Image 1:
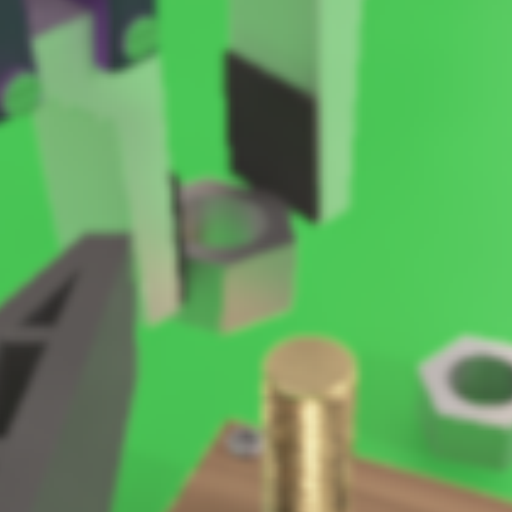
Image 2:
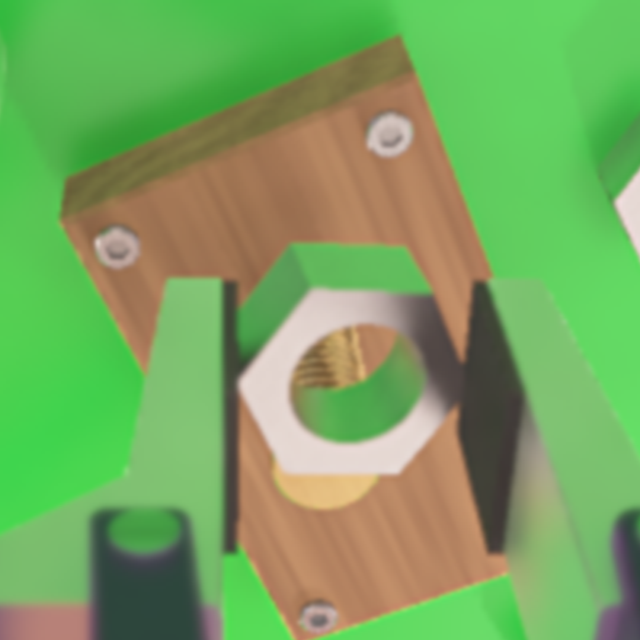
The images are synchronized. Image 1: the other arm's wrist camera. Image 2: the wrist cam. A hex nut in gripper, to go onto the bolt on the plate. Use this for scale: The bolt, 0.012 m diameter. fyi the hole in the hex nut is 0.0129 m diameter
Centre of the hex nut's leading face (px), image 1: [212, 288]
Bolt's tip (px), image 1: [310, 364]
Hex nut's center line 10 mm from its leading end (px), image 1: [216, 221]
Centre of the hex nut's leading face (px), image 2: [333, 332]
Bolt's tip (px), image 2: [326, 467]
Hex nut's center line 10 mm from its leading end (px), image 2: [356, 384]
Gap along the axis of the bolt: 0.0019 m
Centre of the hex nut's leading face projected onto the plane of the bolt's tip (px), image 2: [331, 322]
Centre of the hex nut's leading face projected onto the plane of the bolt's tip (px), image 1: [213, 299]
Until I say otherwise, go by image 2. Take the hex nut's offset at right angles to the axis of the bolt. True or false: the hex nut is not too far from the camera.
True
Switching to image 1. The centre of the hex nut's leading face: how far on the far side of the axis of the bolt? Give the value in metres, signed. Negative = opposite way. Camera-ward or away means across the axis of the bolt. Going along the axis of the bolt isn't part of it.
0.0127
